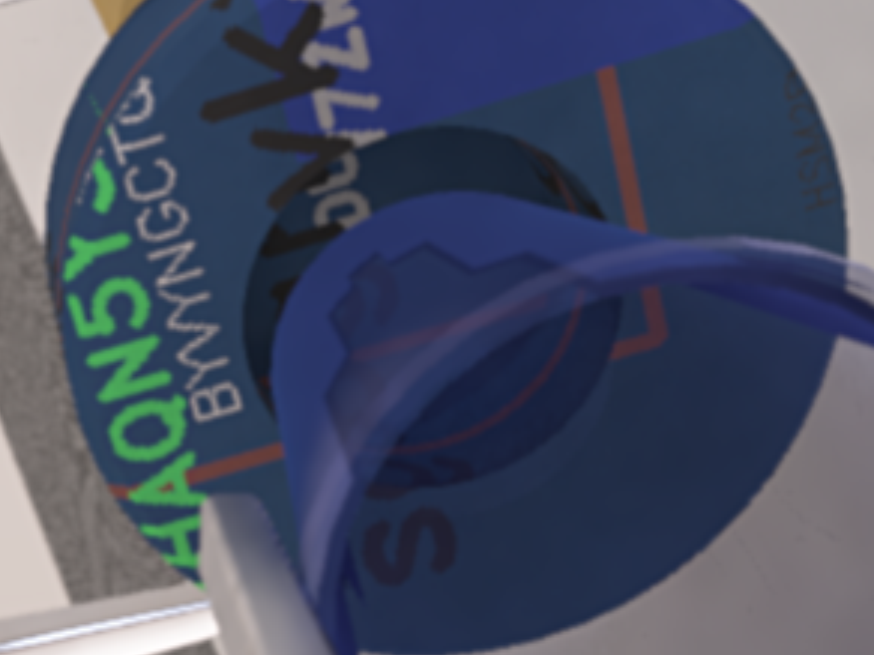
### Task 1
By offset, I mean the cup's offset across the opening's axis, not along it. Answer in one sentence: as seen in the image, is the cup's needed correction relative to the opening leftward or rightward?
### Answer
Its needed correction is rightward.

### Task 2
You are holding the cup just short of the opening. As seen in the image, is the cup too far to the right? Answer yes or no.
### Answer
No

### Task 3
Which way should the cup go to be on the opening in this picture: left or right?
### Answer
right

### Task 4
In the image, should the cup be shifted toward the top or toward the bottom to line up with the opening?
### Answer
Toward the bottom

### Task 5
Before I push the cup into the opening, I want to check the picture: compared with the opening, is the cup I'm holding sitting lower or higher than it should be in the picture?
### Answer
higher

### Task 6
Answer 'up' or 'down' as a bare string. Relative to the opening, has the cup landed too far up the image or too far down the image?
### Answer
up
